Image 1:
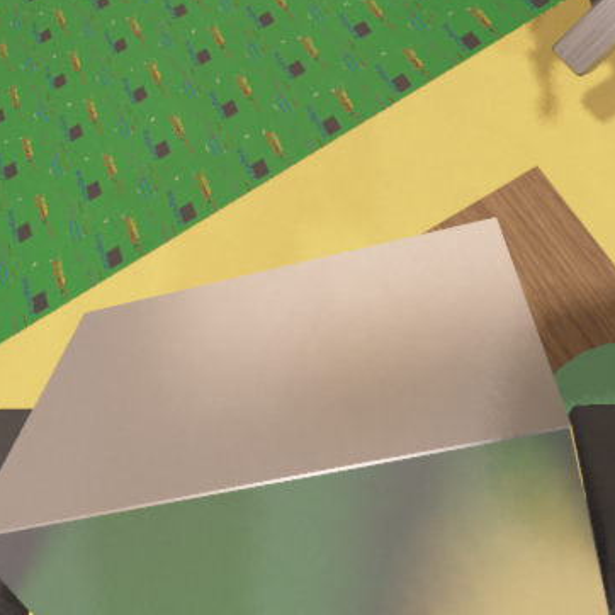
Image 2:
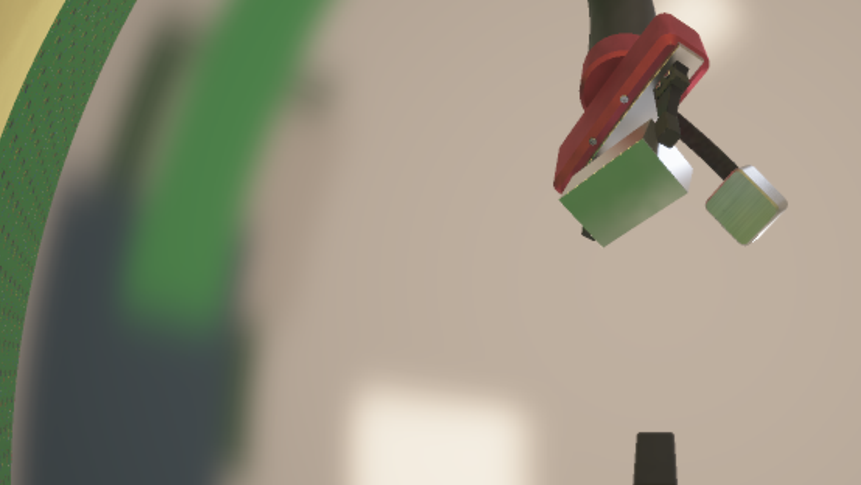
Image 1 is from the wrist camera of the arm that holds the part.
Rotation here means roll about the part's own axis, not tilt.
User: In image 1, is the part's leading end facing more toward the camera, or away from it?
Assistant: away

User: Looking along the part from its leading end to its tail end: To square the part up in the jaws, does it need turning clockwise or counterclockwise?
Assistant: counterclockwise

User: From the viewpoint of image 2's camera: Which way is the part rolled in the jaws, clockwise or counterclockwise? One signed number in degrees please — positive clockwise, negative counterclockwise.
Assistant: 15

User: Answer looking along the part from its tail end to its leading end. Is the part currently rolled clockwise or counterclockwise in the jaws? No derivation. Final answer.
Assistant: counterclockwise
